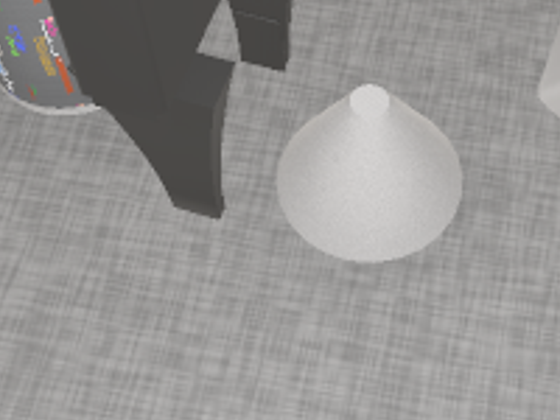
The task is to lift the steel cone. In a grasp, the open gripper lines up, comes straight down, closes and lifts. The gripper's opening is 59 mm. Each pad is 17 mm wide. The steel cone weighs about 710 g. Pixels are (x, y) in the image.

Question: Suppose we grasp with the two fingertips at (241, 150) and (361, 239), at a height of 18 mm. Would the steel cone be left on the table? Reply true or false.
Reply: true
